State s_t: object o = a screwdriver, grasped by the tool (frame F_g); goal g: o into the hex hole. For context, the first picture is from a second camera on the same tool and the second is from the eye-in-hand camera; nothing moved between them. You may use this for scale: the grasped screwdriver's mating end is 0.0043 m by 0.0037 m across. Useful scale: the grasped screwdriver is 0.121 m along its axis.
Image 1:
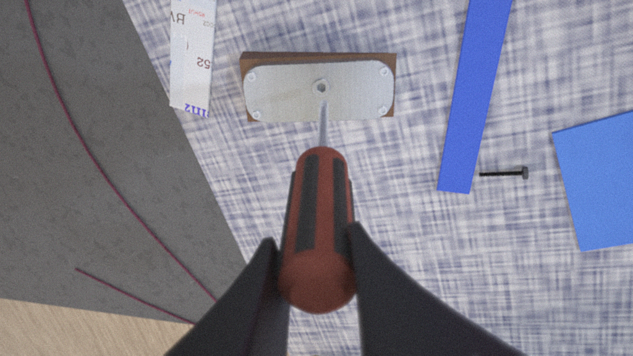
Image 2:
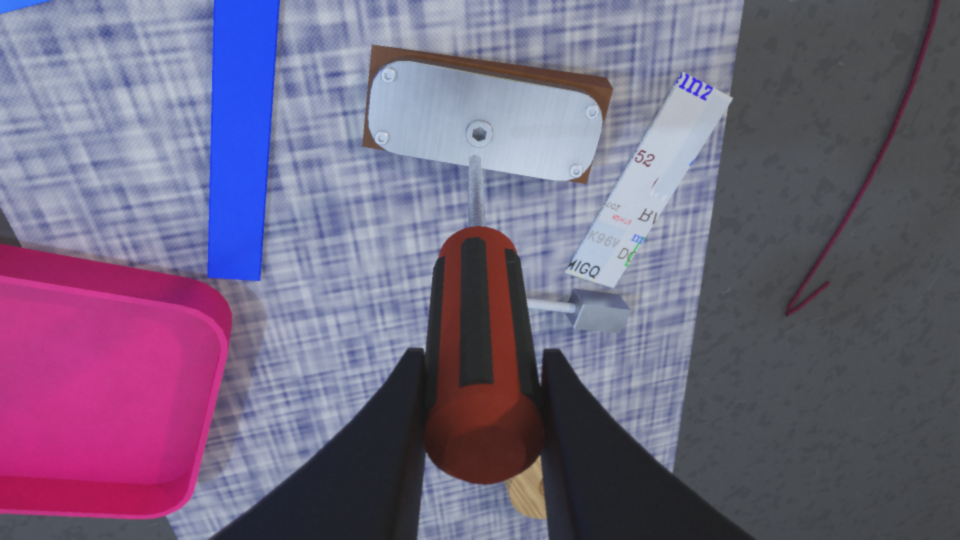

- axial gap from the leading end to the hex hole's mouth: 25.0 mm
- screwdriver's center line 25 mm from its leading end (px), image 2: (475, 192)
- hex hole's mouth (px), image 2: (479, 134)
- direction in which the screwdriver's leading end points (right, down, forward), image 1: [0.03, -0.50, 0.86]
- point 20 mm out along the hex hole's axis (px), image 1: (320, 100)
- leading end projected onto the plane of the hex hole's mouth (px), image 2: (473, 135)
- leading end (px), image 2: (474, 160)
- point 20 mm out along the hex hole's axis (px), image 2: (480, 154)

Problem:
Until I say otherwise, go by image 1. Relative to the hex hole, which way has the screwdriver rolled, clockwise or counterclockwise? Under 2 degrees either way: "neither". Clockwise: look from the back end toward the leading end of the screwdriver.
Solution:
counterclockwise
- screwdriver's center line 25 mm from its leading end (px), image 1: (323, 123)
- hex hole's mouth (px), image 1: (321, 87)
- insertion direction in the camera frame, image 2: [-0.02, -0.49, 0.87]
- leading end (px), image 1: (323, 103)
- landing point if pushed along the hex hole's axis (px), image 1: (324, 86)

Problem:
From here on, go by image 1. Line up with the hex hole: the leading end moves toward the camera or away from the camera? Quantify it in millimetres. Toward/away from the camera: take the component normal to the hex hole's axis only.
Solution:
0.8 mm away

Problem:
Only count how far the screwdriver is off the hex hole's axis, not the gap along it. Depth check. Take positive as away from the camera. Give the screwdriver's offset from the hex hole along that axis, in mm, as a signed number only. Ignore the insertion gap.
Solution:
-0.8
